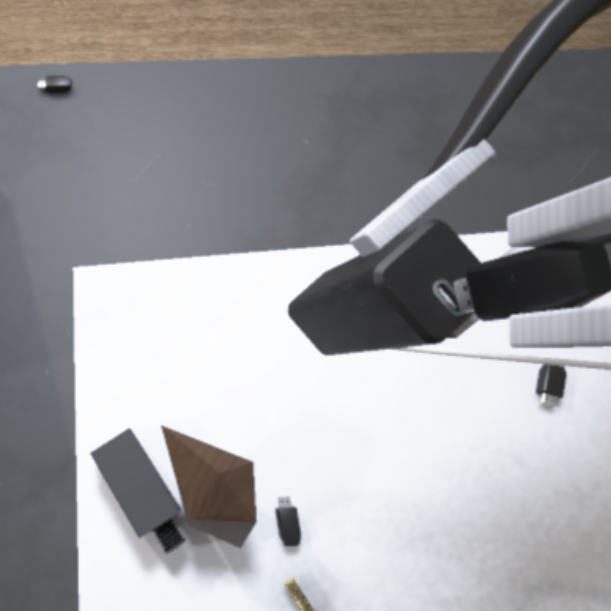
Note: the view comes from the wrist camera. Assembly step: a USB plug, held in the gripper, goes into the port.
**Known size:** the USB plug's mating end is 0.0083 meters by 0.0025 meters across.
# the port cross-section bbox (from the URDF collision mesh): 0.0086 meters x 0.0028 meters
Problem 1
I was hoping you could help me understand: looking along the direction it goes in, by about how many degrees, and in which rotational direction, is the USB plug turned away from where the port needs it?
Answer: 27.4° clockwise

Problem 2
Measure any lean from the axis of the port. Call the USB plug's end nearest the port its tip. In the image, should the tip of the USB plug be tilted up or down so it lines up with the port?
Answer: down

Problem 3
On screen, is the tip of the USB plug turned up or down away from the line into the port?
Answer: up

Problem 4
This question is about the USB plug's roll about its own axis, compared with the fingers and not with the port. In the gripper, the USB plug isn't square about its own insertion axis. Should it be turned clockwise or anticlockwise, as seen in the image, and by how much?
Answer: clockwise, 12.9°

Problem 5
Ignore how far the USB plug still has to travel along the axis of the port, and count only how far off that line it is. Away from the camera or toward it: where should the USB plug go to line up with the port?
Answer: Toward it

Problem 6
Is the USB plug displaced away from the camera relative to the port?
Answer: Yes
